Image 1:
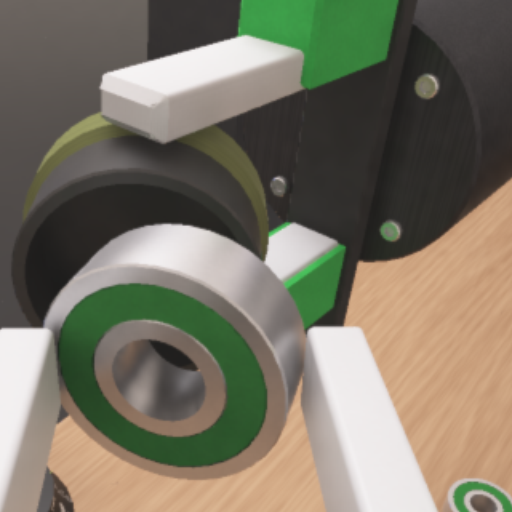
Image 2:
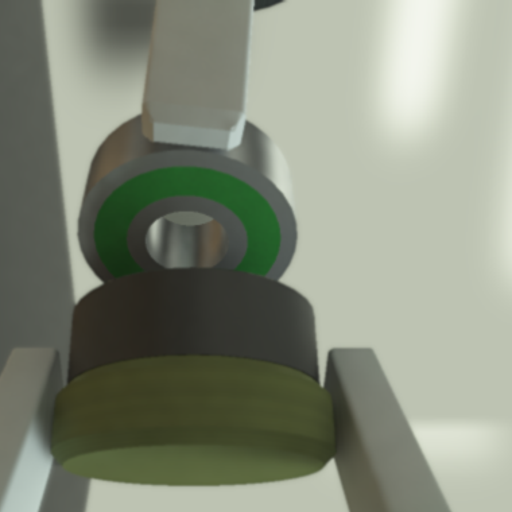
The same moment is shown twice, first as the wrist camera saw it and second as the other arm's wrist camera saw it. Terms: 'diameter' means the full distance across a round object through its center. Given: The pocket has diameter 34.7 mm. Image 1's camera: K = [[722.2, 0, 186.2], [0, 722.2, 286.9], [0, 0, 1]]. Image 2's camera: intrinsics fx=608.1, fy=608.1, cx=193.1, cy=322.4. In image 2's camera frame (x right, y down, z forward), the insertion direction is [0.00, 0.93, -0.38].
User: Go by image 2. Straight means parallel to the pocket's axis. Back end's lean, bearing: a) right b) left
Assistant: a

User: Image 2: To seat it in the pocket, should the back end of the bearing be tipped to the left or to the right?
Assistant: left

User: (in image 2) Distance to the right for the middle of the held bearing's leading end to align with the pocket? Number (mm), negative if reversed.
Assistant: 1

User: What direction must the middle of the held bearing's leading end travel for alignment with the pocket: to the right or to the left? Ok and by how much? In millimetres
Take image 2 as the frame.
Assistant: right, 1 mm

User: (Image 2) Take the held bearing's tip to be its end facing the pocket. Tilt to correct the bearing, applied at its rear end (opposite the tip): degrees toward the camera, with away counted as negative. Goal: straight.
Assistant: 17°

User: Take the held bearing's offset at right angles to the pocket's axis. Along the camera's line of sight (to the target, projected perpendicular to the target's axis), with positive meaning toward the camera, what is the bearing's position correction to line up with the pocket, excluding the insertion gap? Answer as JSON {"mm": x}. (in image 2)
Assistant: {"mm": -8}

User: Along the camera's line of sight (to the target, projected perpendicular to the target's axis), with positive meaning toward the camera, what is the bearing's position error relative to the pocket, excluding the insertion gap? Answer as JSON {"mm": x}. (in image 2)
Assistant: {"mm": 8}

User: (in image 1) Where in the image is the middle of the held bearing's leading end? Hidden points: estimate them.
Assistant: (187, 333)

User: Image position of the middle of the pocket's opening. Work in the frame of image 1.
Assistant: (137, 286)

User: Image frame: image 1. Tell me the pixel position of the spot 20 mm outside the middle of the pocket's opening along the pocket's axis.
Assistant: (122, 370)

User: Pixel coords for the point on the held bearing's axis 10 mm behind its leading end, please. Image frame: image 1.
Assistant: (162, 374)

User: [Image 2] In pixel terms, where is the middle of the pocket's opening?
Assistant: (193, 321)

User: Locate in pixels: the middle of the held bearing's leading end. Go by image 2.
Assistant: (187, 243)

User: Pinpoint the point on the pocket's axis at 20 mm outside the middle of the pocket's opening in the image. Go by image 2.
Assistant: (193, 216)

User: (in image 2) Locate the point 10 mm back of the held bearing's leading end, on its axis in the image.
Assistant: (189, 202)

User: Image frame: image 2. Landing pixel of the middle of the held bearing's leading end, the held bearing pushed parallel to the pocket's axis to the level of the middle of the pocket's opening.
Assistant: (186, 300)

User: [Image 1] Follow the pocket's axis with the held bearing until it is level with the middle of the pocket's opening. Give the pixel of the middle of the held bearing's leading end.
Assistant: (189, 295)
